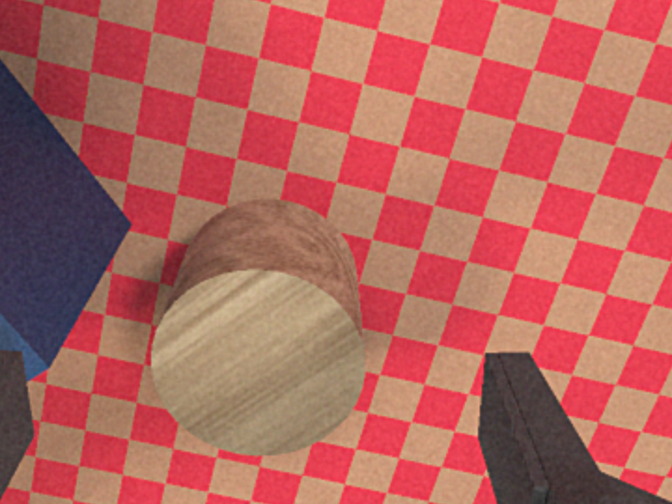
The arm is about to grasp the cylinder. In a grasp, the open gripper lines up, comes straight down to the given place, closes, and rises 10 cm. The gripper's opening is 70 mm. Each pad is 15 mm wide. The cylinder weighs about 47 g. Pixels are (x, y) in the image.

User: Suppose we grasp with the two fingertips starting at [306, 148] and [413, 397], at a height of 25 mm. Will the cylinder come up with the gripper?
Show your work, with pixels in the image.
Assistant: Way in: clear.
The fingers overlap it by 19 mm from their tips.
They only catch its edge, so the first finger pushes it aside.
Answer: No.
